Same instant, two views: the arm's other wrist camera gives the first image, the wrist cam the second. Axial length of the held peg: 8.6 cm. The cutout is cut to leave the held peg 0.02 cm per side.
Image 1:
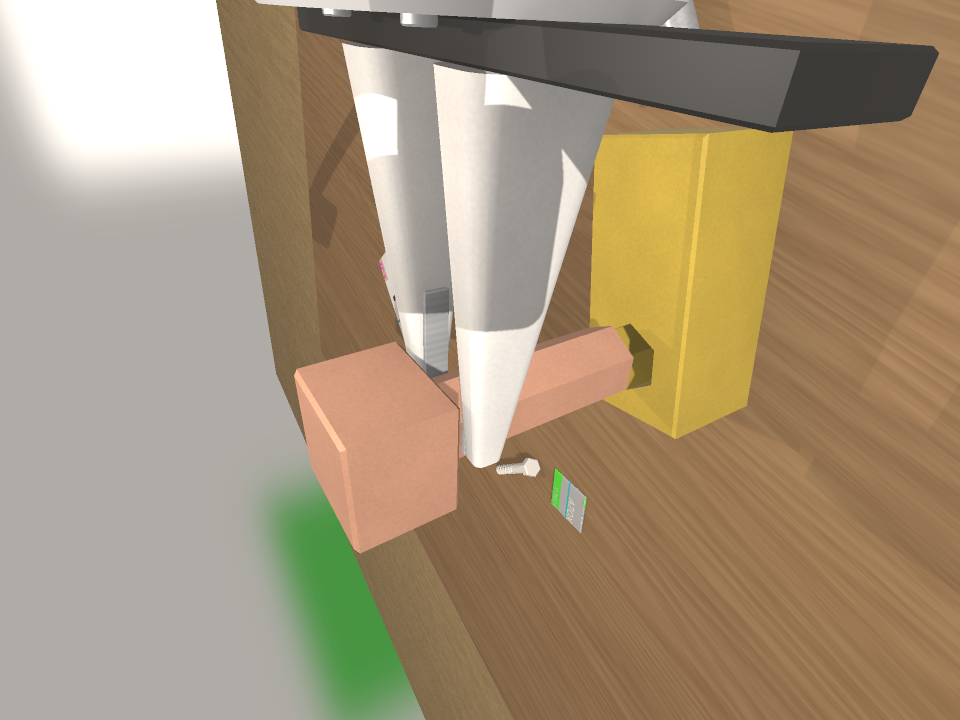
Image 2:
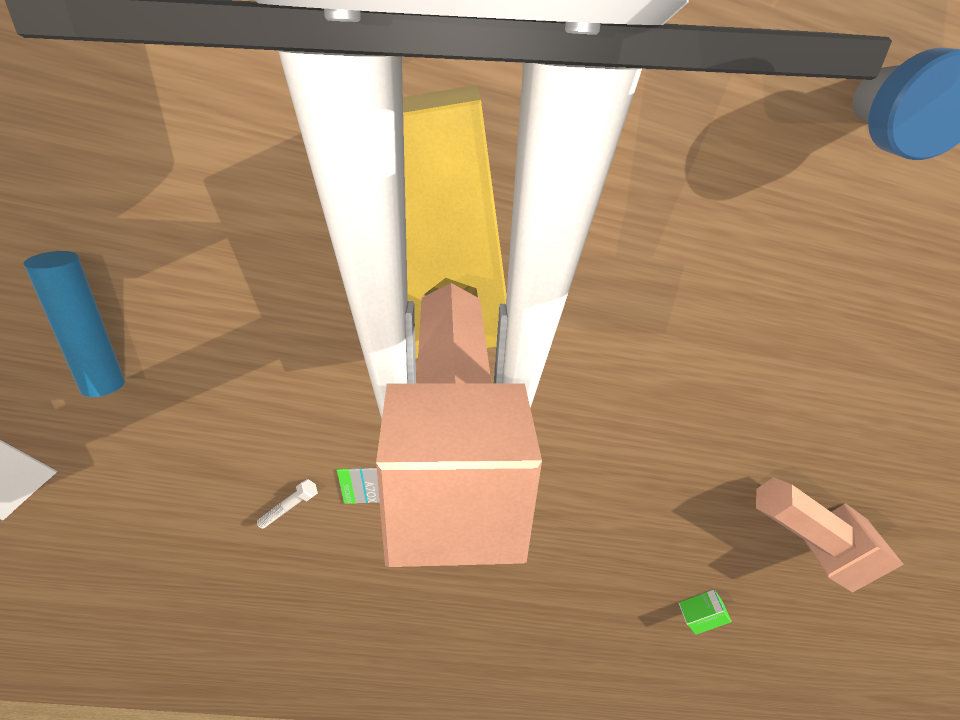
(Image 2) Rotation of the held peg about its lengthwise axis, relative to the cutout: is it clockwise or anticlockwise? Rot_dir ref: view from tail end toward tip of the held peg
clockwise

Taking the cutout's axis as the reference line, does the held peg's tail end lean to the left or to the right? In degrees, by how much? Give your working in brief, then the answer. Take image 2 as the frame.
Tip at (450, 313)
50 mm back along its center line: (454, 407)
If it were straight, that would be at (450, 406)
The difference has a component of 3.9 px to the right
At about 3.89 px/mm, that's 3.9 / 3.89 = 1.0 mm
Its tail end leans asin(1.0 / 50) = 1° that way, so its tip points to the left
So: 1° right

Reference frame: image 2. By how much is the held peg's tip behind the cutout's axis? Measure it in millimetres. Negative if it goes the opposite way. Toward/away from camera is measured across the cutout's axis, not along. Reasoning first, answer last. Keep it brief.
Image 2: tip at (450, 313), cutout at (451, 306)
Image 1: tip at (606, 357), cutout at (628, 357)
Let g be the gap along the axis, d the offset away from image 2's camera, and s the offset to the right in image 2
s ≈ -0.3 mm
In image 2 it looks 2.1 mm out along the axis: 0.47 g + 0.88 d = 2.1
In image 1 it looks 5.9 mm out along the axis: 0.75 g + 0.45 d - 0.49 s = 5.9
Solving: g = 9.2 mm, d = -2.5 mm
So: -2.5
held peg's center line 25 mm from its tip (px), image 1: (540, 382)
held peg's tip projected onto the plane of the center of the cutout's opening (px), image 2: (450, 300)
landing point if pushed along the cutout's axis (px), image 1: (629, 350)
